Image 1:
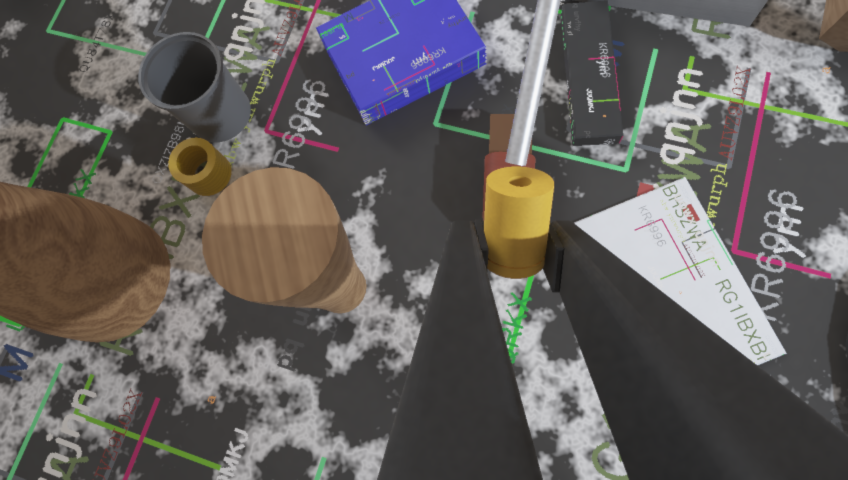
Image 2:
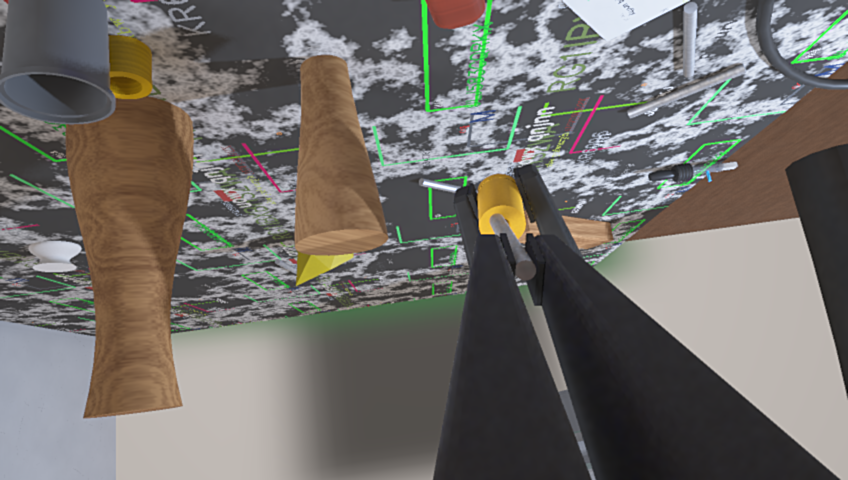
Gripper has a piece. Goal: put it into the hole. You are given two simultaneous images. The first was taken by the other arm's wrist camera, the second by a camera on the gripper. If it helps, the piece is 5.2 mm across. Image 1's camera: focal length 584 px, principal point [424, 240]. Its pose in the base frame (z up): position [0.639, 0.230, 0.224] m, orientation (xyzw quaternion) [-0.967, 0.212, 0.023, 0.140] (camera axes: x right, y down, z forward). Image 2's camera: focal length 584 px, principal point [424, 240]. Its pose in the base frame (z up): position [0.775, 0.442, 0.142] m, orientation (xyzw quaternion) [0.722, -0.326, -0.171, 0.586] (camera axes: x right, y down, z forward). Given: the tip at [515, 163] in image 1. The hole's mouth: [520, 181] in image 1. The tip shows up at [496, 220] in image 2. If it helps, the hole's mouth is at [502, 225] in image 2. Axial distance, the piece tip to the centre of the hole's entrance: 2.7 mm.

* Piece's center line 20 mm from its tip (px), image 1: [532, 80]
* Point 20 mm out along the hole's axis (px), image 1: [527, 101]
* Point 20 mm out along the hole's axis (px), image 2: [506, 259]
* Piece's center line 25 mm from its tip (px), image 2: [506, 236]
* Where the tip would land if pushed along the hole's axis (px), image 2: [496, 216]
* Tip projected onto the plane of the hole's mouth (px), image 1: [514, 173]

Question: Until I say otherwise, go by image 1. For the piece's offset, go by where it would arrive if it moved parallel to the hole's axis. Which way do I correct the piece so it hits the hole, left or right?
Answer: right

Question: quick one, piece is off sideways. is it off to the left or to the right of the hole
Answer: to the left

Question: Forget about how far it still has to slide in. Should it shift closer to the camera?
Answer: Yes

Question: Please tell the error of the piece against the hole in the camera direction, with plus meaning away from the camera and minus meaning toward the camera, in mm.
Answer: +4.1 mm

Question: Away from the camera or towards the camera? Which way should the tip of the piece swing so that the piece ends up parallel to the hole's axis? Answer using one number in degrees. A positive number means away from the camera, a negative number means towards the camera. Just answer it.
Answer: +20

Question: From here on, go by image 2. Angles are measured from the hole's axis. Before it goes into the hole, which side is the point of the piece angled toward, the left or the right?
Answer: It's angled toward the left.

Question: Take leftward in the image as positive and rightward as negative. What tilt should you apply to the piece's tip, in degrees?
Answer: -5°
